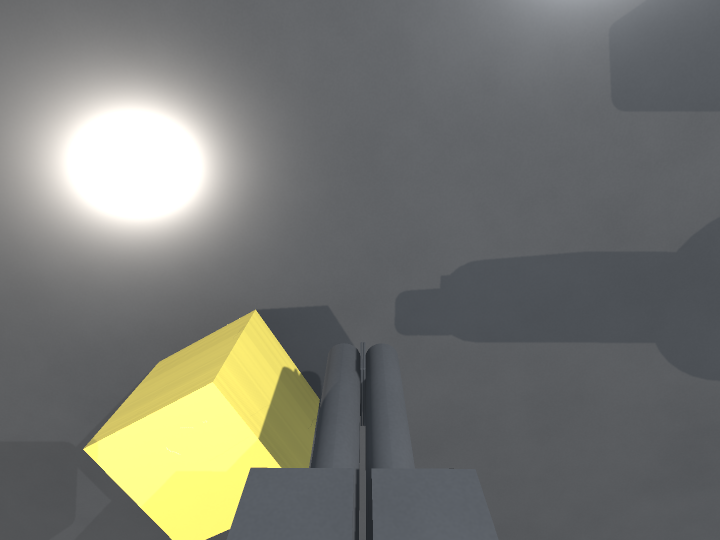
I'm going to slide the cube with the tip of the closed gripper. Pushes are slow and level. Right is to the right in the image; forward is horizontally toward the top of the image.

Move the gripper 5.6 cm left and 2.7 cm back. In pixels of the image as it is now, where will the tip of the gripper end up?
(204, 434)

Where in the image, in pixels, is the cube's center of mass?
(221, 420)

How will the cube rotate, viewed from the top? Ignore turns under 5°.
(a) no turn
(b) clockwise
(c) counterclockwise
c

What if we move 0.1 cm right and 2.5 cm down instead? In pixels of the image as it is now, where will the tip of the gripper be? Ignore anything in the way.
(364, 333)

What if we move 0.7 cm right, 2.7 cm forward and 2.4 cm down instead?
(383, 268)
